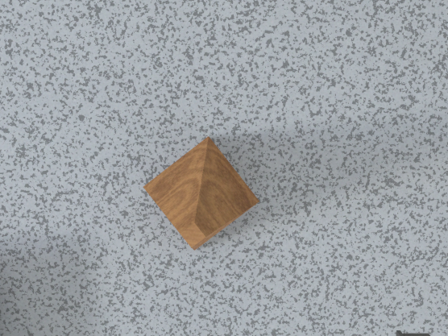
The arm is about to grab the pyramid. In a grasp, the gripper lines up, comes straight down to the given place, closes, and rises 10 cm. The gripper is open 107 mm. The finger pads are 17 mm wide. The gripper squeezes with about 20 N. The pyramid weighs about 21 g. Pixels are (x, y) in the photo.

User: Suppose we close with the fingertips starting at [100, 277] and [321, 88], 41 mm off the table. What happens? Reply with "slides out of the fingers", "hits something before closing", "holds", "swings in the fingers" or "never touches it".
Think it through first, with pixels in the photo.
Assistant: Way in: clear.
The fingers overlap it by 23 mm from their tips.
Width at the pads: 16 mm
Once gripped, the pads press on it about 15° from head-on.
Weight: about 21 g
Center of mass: [199, 203], 3 mm horizontally from the middle of where it's gripped
The pads can hold that.
Answer: holds
